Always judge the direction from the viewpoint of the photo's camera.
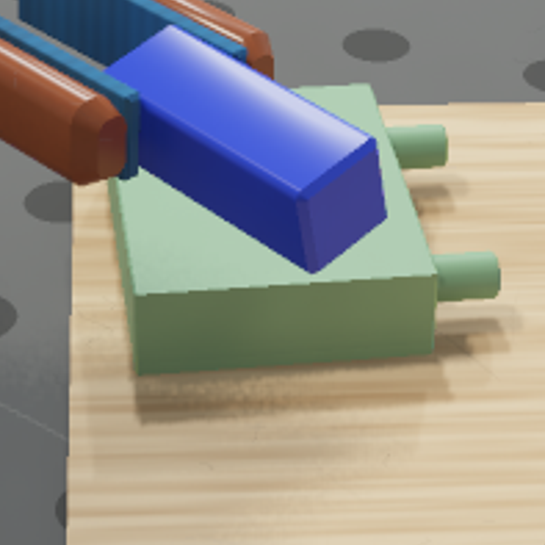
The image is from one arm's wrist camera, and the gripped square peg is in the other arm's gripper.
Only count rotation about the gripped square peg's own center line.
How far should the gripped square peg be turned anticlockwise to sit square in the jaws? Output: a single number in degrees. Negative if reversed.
-15.4
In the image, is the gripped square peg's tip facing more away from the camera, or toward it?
Toward
